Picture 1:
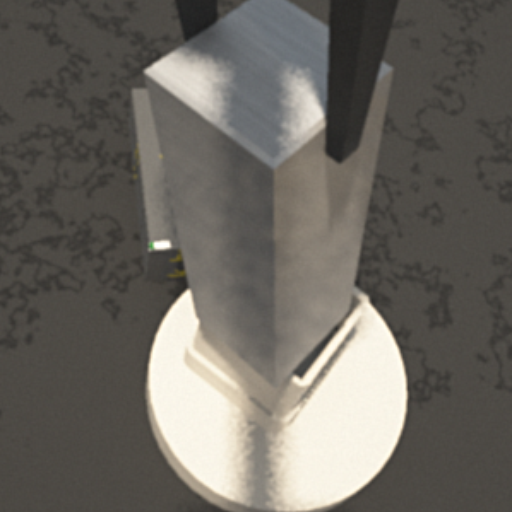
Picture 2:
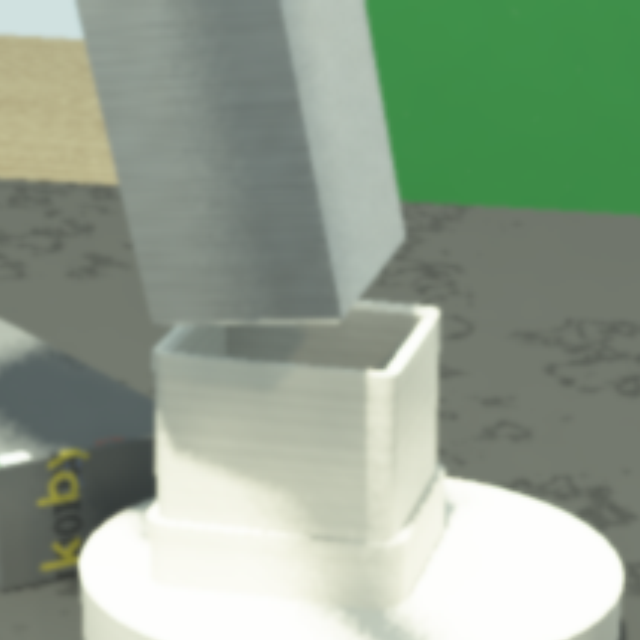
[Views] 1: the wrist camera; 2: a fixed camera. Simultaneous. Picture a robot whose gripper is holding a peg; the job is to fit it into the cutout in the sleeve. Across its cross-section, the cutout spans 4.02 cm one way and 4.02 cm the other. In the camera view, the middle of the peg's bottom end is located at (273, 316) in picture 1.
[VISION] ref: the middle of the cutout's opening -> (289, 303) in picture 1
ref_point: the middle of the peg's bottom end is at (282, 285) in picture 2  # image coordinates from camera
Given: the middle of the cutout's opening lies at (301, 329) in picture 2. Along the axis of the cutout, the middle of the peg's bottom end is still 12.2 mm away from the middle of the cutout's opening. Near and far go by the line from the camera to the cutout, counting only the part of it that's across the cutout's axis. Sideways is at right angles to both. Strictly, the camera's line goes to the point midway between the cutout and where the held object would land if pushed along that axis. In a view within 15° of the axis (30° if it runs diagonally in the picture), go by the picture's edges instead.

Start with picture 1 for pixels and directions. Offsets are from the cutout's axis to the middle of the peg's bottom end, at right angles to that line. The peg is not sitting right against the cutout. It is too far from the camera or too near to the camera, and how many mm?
Too near to the camera, by 14.2 mm.
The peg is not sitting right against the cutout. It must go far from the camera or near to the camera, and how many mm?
Far from the camera, by 14.2 mm.
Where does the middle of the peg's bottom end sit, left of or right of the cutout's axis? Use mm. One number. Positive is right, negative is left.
-3.1
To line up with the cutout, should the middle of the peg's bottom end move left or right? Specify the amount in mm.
right, 3.1 mm
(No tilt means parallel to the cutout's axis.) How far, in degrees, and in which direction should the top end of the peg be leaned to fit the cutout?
11° to the right
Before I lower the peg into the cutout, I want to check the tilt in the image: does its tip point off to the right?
Yes
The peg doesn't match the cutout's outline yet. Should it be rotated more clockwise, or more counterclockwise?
It should be rotated more counterclockwise.
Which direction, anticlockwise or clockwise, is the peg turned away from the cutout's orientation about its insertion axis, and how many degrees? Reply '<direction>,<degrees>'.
clockwise,7
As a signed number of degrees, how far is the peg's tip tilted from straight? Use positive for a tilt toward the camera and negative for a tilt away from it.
-6°
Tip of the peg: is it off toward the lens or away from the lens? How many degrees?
Away from the lens, 6°
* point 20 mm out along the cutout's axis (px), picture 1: (302, 276)
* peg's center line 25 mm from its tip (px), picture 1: (272, 281)
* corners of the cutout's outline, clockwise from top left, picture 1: (277, 236), (362, 299), (302, 378), (210, 307)
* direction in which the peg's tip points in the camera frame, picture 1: [-0.05, 0.57, 0.82]
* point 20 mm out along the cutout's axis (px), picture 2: (301, 223)
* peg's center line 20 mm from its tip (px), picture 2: (260, 178)
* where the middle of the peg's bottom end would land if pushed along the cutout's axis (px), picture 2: (282, 351)
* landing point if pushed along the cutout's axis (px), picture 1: (265, 331)
